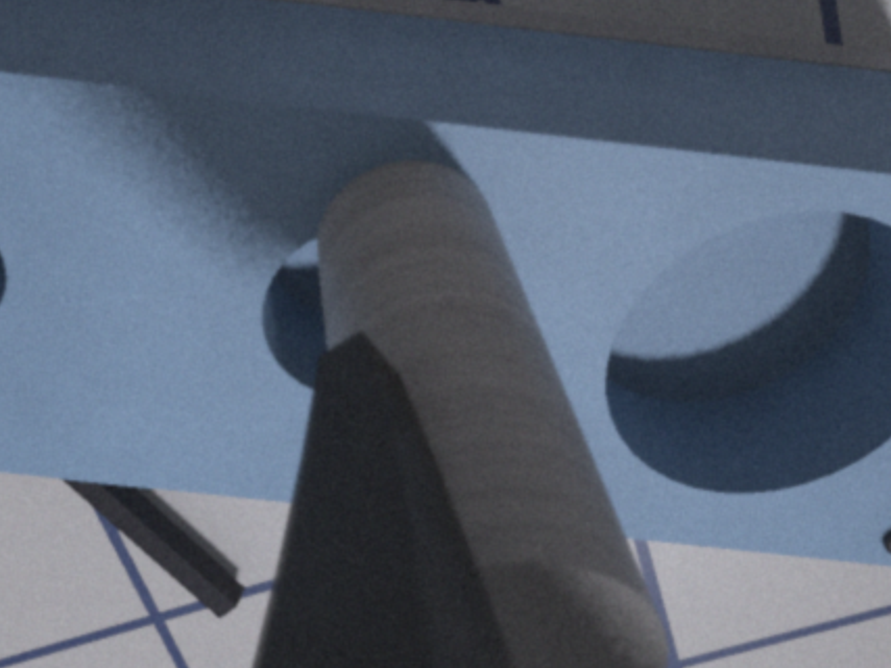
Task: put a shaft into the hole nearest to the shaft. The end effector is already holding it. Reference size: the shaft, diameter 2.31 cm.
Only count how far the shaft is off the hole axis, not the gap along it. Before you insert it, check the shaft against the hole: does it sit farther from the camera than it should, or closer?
Closer
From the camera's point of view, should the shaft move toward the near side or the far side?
Toward the far side.
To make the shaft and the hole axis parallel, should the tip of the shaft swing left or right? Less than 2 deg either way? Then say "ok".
ok
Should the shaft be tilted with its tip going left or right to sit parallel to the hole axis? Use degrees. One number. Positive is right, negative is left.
1
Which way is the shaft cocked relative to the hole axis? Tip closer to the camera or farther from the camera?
Closer
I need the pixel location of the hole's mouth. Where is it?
(360, 317)
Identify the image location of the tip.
(405, 242)
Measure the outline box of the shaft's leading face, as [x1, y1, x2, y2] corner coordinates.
[316, 160, 494, 318]
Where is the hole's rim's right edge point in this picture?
(459, 300)
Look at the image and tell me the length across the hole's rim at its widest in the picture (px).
199 px
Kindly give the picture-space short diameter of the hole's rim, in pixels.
170 px
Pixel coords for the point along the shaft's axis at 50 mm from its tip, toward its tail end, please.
(470, 498)
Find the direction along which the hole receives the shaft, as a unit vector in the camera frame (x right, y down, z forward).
[0.03, -0.52, 0.86]
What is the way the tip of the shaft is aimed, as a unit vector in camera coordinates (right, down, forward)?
[0.01, -0.54, 0.84]
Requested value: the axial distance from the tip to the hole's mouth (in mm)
0.6 mm
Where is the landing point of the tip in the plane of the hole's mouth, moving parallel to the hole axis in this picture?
(405, 240)
